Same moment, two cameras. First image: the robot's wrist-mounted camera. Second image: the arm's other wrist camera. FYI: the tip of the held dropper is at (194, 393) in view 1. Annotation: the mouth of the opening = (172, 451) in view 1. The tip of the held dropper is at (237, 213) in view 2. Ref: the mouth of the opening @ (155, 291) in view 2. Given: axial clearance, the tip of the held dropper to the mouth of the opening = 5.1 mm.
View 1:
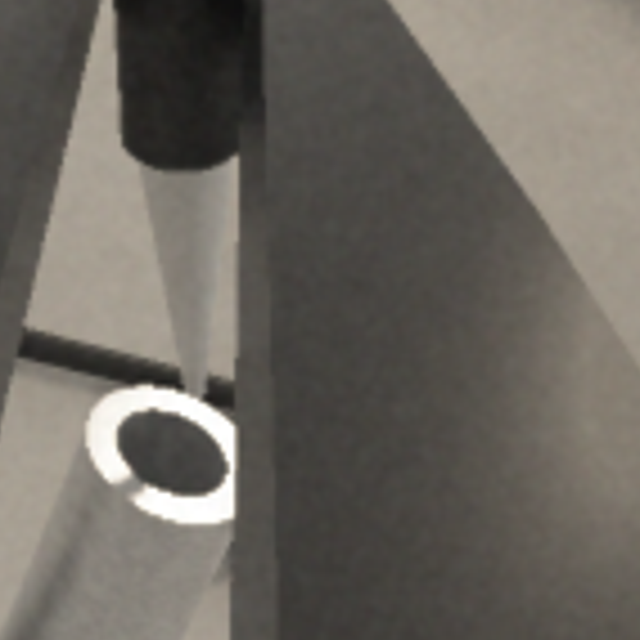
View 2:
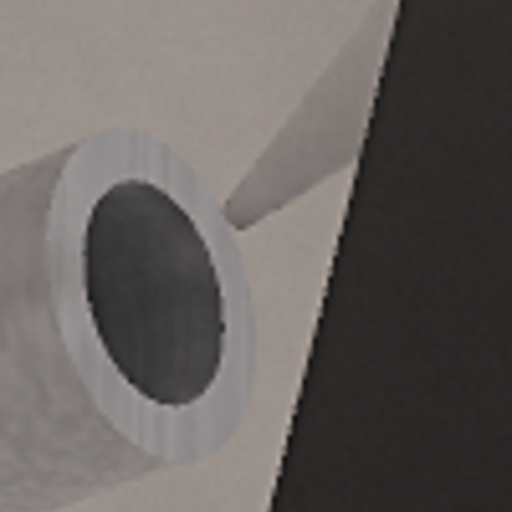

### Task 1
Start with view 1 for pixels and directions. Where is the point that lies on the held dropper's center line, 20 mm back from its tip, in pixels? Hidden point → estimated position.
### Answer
(188, 225)
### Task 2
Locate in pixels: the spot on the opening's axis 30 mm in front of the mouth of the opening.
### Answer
(278, 215)
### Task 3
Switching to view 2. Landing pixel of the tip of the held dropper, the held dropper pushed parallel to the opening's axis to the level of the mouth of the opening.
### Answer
(165, 242)
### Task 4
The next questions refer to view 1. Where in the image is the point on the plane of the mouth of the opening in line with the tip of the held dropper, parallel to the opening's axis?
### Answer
(178, 431)
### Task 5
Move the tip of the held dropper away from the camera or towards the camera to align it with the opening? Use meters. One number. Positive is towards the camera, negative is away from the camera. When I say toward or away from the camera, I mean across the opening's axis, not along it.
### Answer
+0.0033
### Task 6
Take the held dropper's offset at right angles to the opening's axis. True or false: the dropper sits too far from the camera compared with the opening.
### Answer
True
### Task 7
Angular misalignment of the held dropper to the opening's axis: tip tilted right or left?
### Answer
Right
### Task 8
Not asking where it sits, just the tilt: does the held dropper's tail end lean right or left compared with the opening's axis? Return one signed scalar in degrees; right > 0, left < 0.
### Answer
-21
